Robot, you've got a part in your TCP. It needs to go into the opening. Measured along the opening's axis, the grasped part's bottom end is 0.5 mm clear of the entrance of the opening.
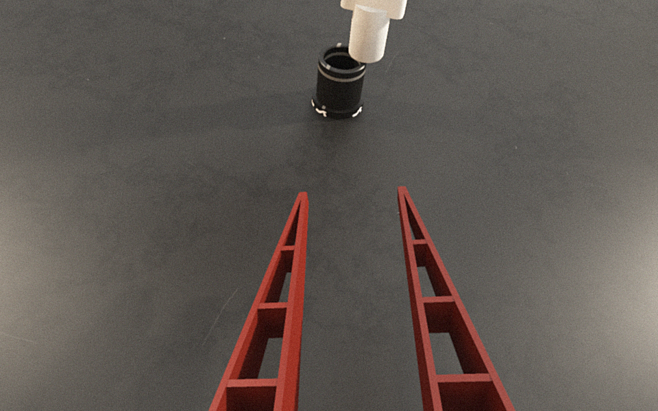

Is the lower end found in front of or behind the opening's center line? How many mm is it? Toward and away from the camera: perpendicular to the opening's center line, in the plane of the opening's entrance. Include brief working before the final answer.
Lower end at (365, 53), opening at (342, 57)
Gap along the axis ≈ 0.5 mm
Pushed straight in, it lands at (365, 54)
Its miss has a component of 6.3 px away from the viewer
Scale that way ≈ 1.23 px/mm
Offset = 6.3 / 1.23 = 5.1 mm
Answer: 5.1 mm behind
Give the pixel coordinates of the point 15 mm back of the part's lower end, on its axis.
(370, 24)
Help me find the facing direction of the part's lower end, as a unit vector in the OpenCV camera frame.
[-0.06, 0.61, 0.79]
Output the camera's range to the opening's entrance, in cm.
22.5 cm
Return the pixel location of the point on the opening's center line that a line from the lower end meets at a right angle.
(342, 56)
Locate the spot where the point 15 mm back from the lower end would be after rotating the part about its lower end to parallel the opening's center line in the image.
(370, 25)
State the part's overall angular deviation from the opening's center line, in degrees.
2
